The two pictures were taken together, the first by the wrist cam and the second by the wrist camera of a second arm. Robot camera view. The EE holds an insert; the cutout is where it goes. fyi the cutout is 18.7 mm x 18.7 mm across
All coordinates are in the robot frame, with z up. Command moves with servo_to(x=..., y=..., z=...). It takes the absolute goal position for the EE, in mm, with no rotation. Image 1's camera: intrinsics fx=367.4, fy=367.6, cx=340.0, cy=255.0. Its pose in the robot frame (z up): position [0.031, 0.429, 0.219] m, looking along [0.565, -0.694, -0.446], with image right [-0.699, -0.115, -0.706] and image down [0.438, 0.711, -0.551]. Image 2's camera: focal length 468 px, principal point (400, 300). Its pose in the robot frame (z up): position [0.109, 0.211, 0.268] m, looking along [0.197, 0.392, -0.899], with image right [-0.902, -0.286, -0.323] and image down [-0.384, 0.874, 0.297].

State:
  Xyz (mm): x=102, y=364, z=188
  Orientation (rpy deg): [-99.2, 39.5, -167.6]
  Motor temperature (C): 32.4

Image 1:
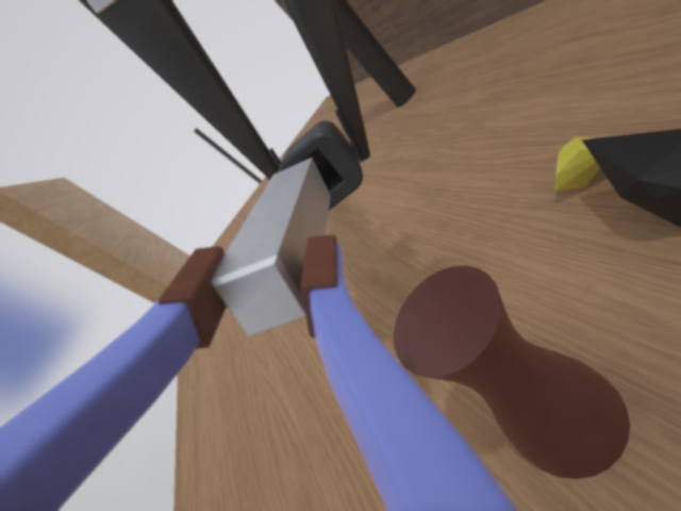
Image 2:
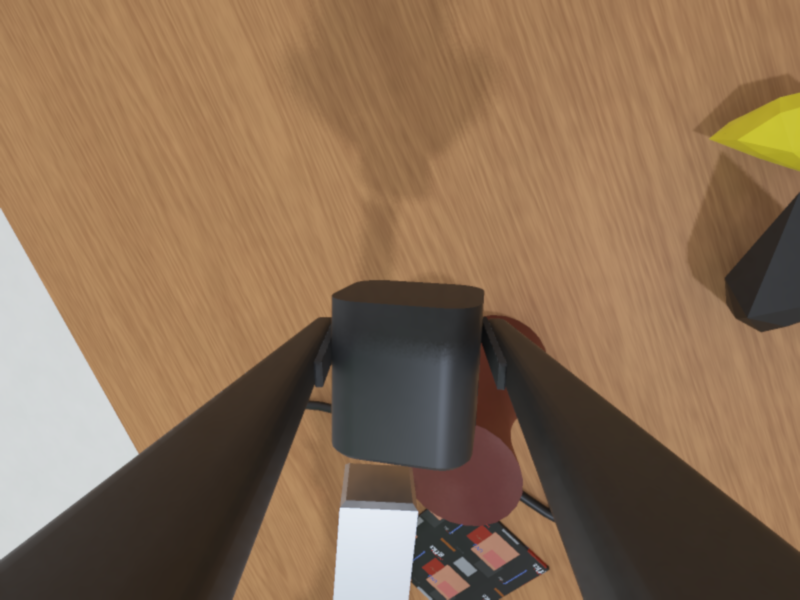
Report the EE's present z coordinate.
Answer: 188

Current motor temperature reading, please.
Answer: 32.4 C

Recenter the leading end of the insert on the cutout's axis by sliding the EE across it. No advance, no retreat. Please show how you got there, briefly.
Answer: Now at x=102, y=364, z=188
Move by x=-3, y=-1, z=-4
x: 102 - 3 = 99
y: 364 - 1 = 363
z: 188 - 4 = 184
=> servo_to(x=99, y=363, z=184)

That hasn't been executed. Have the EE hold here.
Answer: servo_to(x=102, y=364, z=188)
